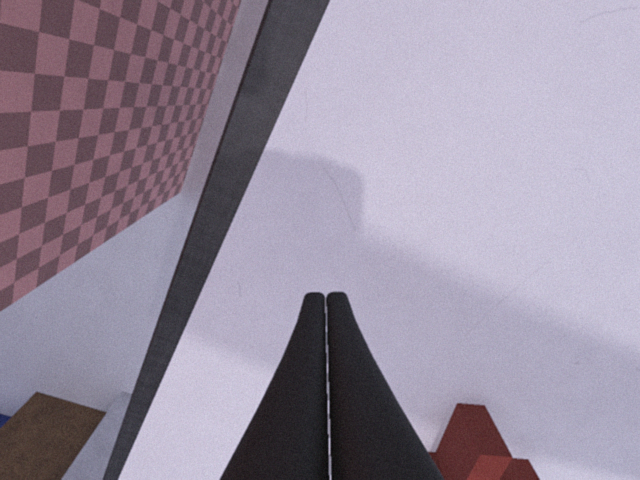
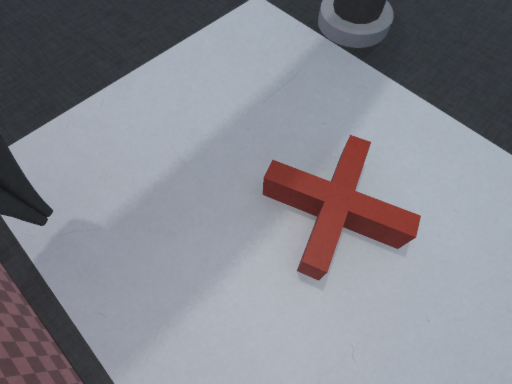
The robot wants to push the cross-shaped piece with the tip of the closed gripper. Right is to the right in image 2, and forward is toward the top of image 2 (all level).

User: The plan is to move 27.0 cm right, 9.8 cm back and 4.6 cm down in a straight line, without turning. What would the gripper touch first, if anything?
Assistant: Nothing
